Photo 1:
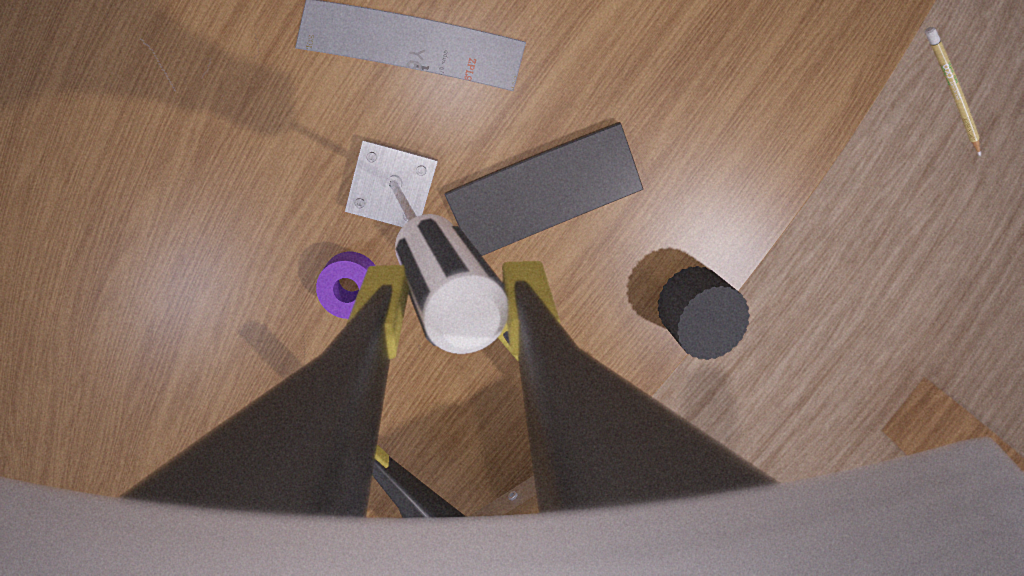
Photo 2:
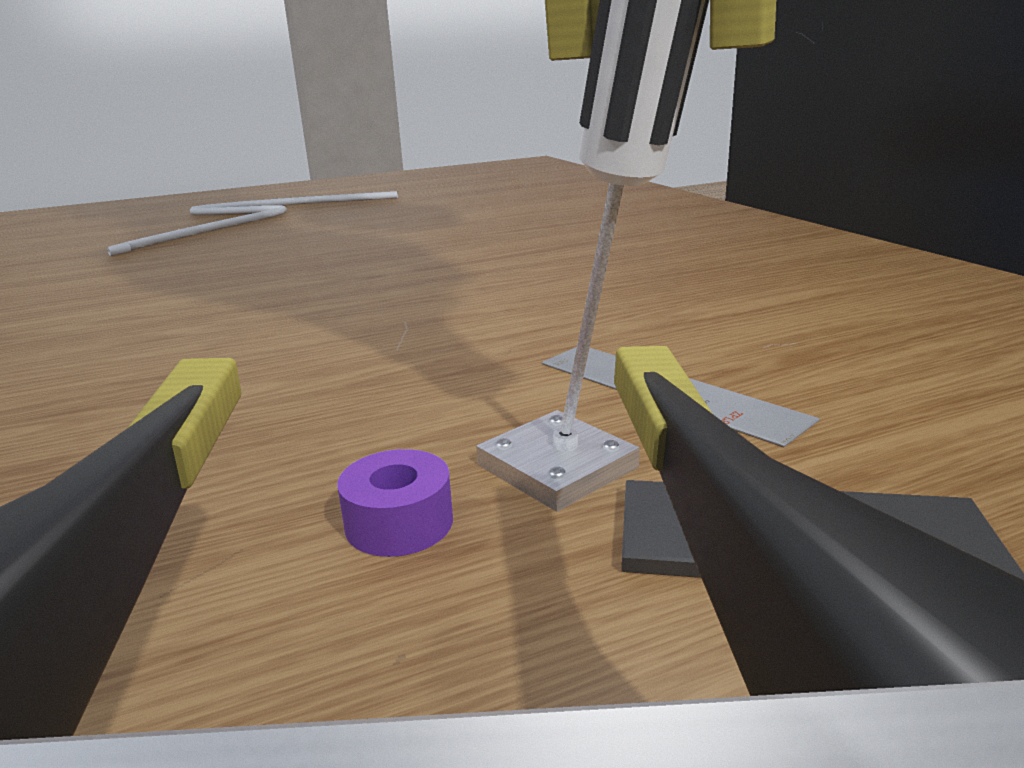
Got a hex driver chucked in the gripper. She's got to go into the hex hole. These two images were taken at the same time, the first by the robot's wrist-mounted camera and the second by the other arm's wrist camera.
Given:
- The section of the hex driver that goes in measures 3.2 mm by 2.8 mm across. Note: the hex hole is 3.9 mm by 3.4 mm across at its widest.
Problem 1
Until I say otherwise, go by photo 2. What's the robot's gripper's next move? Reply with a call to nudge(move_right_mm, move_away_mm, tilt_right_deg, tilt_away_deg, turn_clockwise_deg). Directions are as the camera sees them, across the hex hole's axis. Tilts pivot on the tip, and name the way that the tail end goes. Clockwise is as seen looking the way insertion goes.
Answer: nudge(-0.2, -0.2, -10, 10, 18)

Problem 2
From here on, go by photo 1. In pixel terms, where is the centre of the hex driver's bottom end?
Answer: [393, 184]

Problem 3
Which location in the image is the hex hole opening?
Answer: [393, 184]

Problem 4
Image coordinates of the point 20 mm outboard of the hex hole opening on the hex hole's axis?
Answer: [388, 193]

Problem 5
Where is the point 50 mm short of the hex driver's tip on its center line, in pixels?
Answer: [413, 219]

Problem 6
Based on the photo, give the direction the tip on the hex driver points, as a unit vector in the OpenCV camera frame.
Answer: [-0.32, -0.41, 0.85]

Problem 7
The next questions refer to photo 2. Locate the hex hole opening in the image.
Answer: [565, 433]

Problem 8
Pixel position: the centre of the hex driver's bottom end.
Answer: [565, 431]

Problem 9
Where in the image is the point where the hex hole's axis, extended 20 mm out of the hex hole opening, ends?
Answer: [564, 366]

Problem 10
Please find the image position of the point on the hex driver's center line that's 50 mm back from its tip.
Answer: [599, 267]

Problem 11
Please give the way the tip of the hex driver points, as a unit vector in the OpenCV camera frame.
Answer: [-0.12, 0.81, 0.57]

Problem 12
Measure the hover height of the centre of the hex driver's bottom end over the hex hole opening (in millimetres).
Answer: 0.5 mm

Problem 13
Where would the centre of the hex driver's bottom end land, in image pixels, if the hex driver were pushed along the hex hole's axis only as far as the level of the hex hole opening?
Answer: [565, 432]

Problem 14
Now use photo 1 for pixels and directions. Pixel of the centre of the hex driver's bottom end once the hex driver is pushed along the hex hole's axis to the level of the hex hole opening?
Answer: [393, 183]
